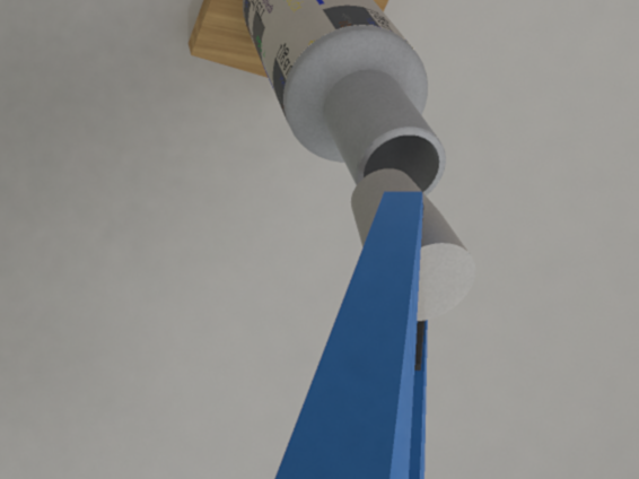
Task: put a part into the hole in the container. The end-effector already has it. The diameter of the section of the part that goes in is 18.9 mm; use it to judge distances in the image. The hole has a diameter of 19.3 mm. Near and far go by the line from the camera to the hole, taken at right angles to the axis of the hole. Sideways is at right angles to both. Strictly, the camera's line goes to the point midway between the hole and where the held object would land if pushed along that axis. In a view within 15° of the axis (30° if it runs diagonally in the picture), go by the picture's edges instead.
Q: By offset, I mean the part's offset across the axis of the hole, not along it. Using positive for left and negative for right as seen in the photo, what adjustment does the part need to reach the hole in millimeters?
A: -7 mm
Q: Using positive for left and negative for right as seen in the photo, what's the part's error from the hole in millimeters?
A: +7 mm
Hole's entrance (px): (402, 169)
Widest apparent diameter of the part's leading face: 66 px
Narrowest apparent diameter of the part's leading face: 52 px
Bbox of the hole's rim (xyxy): [363, 134, 439, 203]
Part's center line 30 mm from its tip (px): (427, 278)
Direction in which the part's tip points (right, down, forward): [-0.34, -0.53, 0.78]
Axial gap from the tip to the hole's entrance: 6 mm
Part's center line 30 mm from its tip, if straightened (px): (427, 278)
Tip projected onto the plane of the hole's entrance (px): (374, 182)
